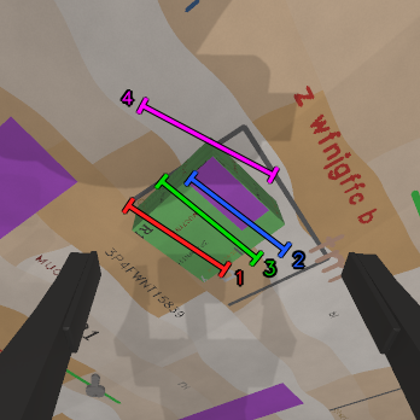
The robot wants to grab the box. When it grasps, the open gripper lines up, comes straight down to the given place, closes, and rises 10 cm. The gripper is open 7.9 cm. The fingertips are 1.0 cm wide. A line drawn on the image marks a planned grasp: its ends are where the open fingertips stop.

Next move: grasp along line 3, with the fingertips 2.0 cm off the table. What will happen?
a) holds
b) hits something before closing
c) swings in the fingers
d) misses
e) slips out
a
